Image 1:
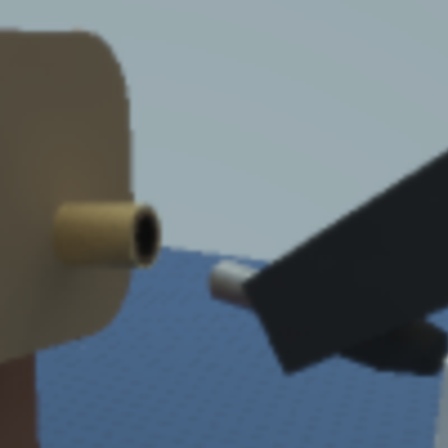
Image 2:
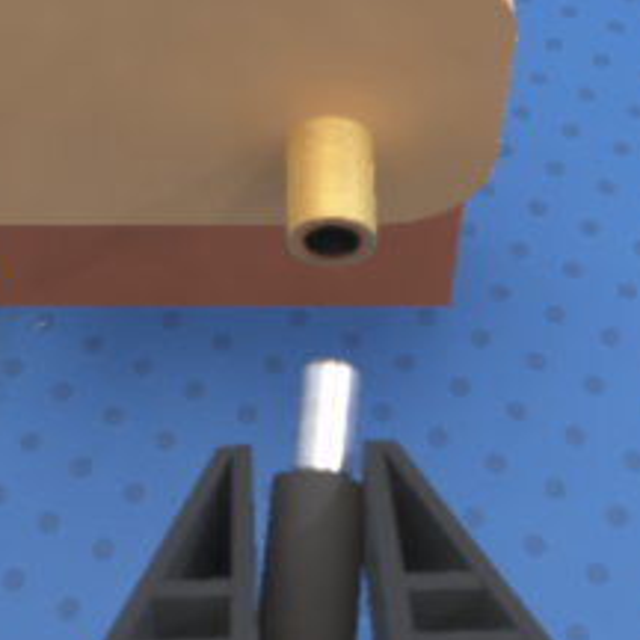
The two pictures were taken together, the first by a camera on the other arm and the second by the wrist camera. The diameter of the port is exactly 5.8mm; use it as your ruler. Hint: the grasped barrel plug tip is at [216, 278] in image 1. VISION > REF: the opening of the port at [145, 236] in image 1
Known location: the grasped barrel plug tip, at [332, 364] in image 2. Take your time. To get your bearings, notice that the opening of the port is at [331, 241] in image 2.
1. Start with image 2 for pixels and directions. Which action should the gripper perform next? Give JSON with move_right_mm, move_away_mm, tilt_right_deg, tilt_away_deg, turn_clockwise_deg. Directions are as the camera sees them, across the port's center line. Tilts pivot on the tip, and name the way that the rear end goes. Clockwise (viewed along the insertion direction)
{"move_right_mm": 0.2, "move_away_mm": -5.1, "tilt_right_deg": 7, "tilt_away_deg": -12, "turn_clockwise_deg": 0}
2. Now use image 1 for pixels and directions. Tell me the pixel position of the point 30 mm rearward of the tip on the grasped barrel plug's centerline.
[416, 346]
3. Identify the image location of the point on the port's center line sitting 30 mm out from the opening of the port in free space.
[354, 246]
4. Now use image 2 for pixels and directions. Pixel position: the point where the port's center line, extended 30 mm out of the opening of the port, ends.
[338, 546]
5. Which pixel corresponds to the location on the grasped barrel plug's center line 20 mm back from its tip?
[310, 587]
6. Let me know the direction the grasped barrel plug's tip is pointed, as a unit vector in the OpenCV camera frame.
[0.12, -0.85, 0.51]
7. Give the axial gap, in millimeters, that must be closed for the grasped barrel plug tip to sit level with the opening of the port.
10.5 mm
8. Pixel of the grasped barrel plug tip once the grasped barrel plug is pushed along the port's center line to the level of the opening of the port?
[330, 269]
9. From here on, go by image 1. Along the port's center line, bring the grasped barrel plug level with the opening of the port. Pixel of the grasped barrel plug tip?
[146, 274]
